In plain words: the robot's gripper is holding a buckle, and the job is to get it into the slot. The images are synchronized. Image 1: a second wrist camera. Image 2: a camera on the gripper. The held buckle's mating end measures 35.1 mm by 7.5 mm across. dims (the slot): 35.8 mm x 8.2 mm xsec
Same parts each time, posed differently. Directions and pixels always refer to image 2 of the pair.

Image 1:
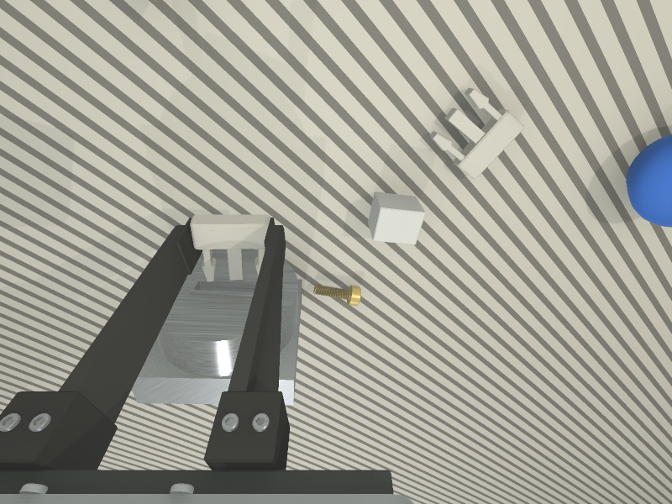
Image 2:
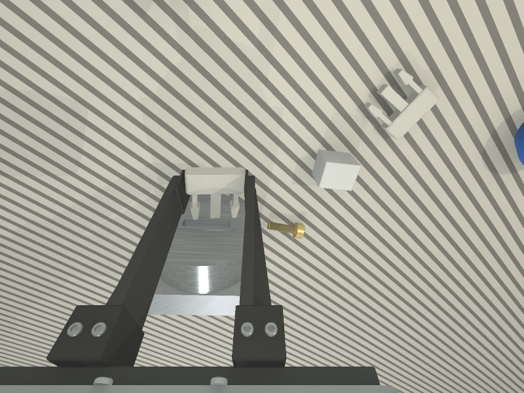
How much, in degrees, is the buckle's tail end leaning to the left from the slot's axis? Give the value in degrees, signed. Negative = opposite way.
-2

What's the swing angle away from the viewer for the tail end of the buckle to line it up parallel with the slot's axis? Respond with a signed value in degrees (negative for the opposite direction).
7

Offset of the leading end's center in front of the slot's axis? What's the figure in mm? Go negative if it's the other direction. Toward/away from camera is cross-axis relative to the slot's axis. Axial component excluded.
1.4

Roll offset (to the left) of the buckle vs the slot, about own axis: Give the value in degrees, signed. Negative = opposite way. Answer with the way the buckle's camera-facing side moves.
-10

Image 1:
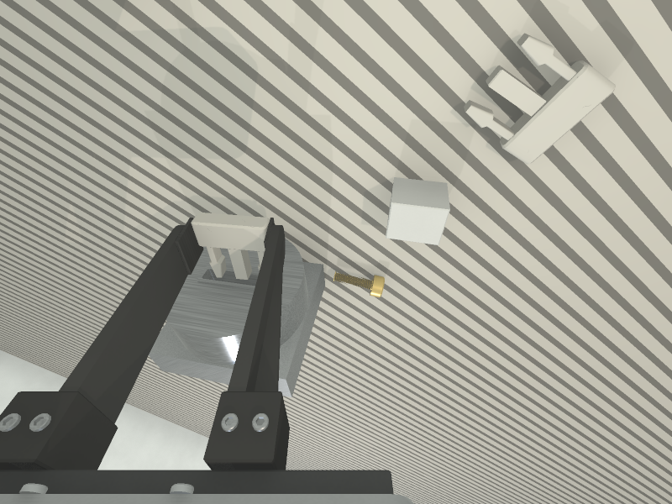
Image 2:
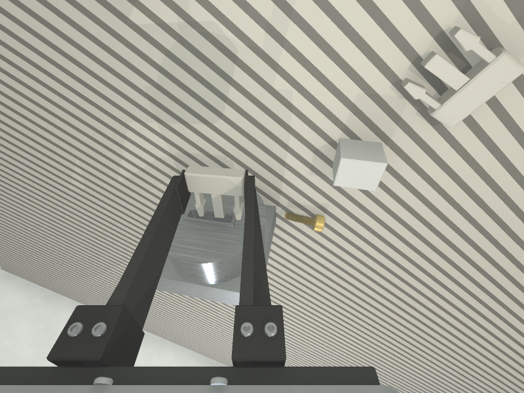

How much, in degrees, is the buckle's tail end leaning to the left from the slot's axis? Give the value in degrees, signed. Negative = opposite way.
-3

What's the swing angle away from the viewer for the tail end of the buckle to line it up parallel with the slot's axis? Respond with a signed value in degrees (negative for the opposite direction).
-1

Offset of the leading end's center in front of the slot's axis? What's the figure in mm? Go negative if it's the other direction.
4.5

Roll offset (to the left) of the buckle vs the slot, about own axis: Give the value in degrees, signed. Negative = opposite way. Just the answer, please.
-5
